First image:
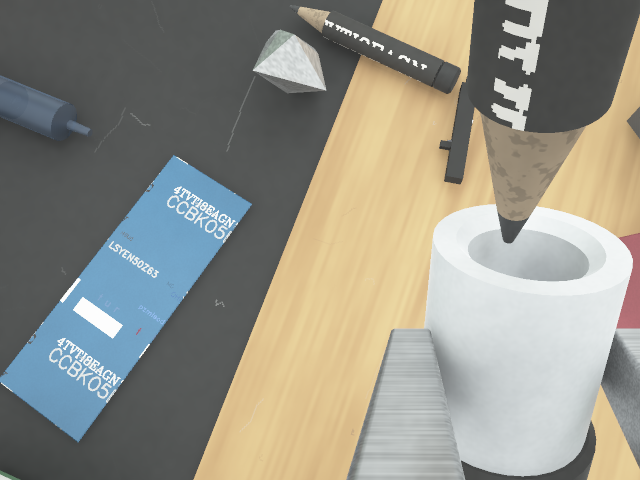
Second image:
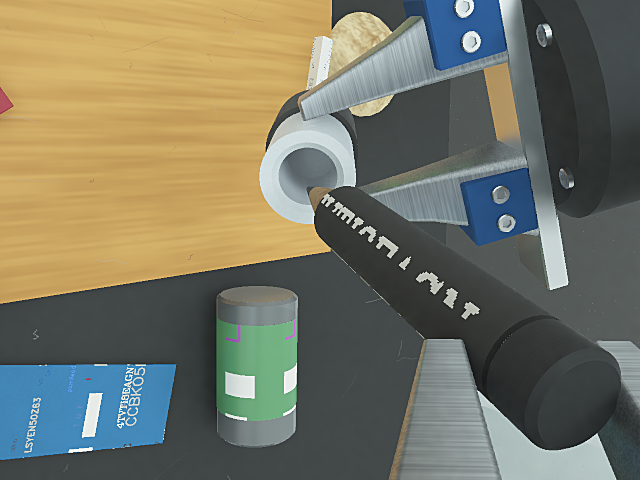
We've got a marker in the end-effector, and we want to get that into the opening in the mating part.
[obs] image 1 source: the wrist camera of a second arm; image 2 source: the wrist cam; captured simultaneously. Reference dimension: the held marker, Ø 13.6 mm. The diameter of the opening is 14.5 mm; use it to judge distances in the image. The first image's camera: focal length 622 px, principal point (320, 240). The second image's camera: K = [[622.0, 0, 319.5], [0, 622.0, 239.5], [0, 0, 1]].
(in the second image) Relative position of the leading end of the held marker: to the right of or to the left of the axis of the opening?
right
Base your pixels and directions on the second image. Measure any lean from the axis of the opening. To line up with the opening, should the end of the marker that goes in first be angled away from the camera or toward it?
toward
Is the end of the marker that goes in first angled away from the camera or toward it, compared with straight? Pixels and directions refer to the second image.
away
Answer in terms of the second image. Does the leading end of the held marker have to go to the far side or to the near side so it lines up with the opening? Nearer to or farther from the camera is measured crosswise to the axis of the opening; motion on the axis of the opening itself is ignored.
near side
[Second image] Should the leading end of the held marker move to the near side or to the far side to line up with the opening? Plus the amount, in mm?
near side, 2.4 mm
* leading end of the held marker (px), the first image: (508, 239)
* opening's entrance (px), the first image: (529, 243)
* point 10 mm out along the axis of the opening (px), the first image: (542, 167)
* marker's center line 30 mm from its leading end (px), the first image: (552, 14)
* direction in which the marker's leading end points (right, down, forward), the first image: [0.10, 0.65, 0.75]
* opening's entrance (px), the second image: (307, 178)
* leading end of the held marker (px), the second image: (309, 189)
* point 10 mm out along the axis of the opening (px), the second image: (305, 190)
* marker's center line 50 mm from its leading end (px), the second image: (405, 265)
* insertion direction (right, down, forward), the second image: [0.02, -0.36, 0.93]
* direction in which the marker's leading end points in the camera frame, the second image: [-0.35, -0.34, 0.88]
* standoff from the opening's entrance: 0.4 mm
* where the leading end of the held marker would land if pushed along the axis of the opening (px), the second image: (309, 188)
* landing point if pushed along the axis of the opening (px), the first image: (507, 242)
